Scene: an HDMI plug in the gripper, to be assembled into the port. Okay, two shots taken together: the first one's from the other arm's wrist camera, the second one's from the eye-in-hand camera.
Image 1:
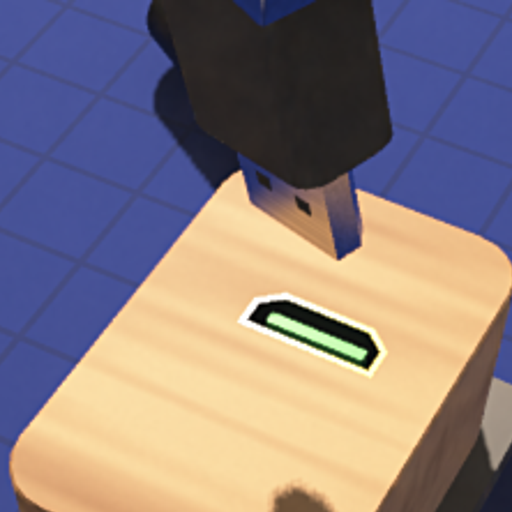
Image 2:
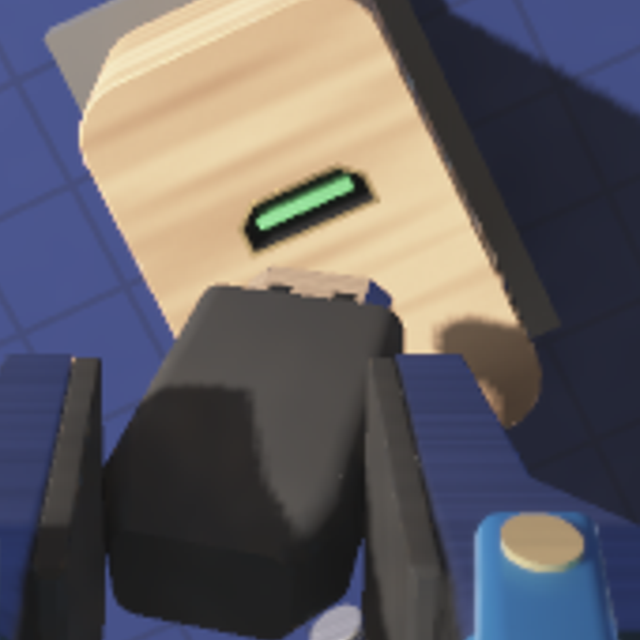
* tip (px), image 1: (312, 221)
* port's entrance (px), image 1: (316, 330)
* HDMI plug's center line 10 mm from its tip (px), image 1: (290, 121)
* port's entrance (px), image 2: (304, 206)
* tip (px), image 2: (321, 291)
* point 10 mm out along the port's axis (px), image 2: (307, 242)
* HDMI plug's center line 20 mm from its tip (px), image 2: (271, 411)
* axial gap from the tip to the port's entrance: 17 mm
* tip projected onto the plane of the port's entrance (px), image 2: (315, 227)
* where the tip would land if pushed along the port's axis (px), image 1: (305, 347)

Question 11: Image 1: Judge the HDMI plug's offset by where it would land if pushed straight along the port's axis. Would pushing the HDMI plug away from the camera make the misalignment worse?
No

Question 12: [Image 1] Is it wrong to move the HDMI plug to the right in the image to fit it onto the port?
No

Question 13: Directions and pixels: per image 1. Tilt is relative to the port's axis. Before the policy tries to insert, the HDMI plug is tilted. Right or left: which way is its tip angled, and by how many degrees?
Right, 13.9 degrees

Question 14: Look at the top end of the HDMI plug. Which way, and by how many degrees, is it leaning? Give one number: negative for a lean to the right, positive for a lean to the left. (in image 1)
+13.9°

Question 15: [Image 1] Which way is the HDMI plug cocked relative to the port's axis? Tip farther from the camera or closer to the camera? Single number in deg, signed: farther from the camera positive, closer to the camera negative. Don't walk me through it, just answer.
-7.2

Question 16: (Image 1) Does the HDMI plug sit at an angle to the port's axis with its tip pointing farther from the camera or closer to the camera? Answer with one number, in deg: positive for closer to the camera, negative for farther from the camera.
7.2

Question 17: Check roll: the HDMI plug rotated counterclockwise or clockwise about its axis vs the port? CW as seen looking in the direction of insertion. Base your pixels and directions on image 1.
clockwise

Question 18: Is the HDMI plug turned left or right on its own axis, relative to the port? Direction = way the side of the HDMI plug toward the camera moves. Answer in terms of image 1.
left

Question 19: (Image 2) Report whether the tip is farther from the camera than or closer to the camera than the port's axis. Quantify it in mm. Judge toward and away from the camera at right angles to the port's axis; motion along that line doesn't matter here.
2 mm farther

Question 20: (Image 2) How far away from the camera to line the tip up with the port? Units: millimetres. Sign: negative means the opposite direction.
-2

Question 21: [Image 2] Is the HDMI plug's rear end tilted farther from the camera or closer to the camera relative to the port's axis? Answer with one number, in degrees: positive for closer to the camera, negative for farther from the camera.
-5.0

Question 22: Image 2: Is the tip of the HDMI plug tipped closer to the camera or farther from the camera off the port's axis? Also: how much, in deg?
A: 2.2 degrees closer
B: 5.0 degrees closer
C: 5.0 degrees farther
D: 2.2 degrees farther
B
